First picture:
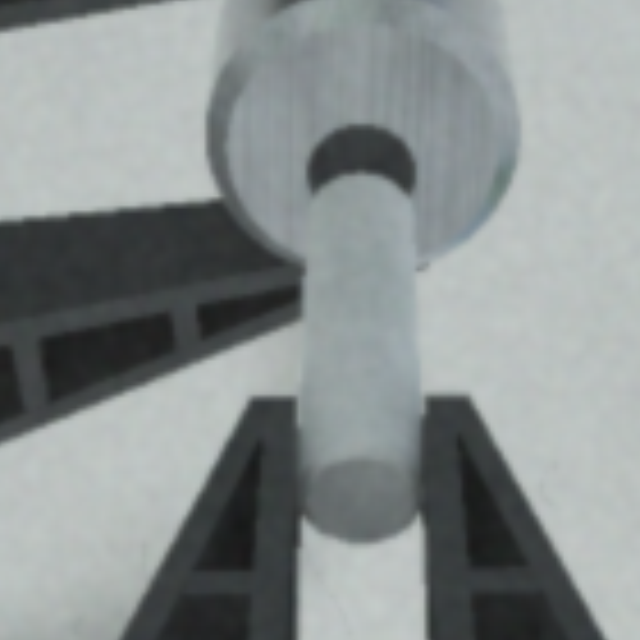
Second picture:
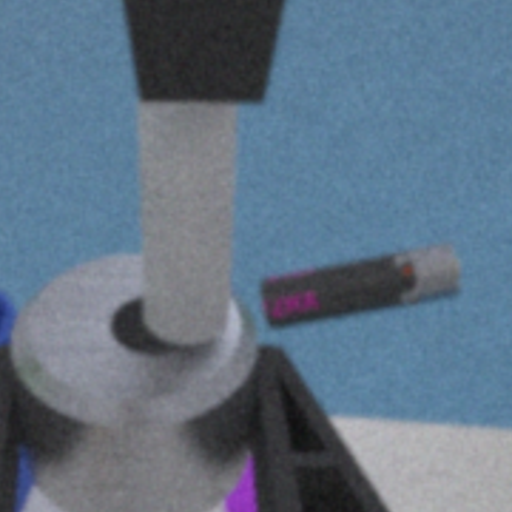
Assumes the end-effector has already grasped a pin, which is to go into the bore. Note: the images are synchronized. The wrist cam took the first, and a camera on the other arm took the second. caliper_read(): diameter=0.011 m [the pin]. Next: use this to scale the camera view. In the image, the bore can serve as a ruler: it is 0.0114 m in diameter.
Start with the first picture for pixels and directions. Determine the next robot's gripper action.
Move the pin 4.4 mm toward the camera. Then slide it straight in.
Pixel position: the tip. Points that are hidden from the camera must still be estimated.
(360, 216)
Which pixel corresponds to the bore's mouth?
(361, 173)
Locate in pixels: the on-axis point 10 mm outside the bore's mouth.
(362, 223)
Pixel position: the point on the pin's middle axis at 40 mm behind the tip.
(360, 442)
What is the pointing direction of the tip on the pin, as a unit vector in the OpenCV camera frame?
[0.01, -0.60, 0.80]
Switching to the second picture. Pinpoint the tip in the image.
(186, 320)
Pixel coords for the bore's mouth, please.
(153, 324)
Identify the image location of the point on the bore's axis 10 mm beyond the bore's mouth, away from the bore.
(152, 266)
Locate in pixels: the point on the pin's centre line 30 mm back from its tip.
(187, 125)
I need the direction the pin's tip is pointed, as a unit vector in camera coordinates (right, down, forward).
[0.02, 0.68, 0.74]
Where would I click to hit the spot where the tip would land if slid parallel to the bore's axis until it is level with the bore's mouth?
(186, 326)
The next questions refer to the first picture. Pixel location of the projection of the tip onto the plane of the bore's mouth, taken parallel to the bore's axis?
(360, 211)
